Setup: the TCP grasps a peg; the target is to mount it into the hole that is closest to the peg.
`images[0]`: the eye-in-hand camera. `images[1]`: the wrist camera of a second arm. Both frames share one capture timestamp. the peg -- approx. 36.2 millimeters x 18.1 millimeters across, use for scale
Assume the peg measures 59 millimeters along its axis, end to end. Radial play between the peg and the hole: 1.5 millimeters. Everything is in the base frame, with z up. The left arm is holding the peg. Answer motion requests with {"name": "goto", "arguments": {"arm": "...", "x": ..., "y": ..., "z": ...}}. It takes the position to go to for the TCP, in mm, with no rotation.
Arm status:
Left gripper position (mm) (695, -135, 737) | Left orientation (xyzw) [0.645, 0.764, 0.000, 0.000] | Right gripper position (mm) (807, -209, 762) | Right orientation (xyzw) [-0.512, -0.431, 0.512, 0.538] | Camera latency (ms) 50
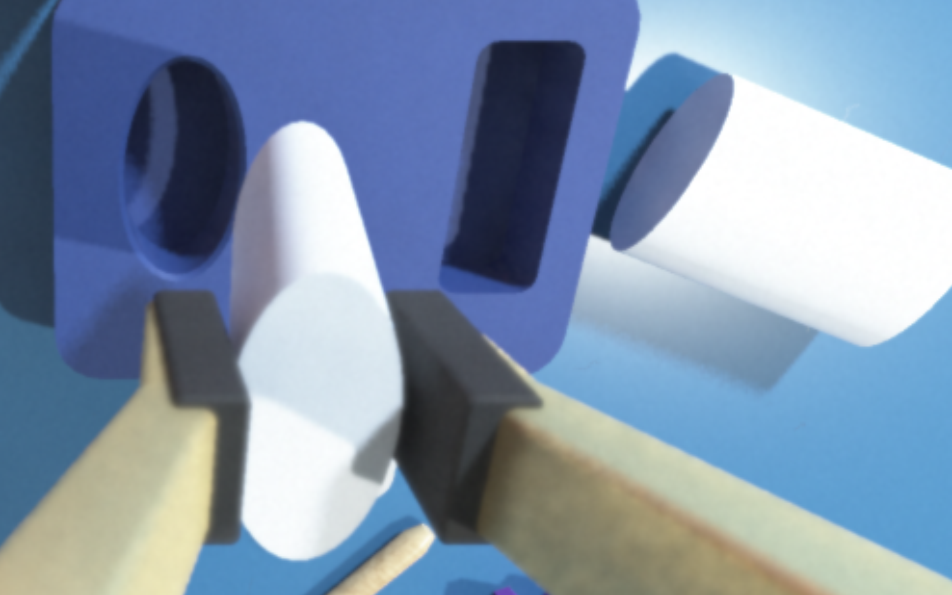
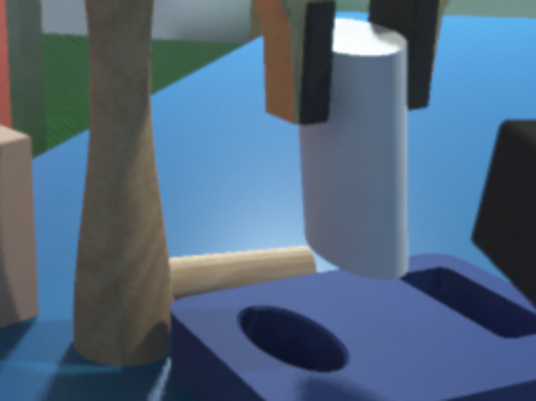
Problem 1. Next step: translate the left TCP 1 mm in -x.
{"name": "goto", "arguments": {"arm": "left", "x": 694, "y": -135, "z": 737}}
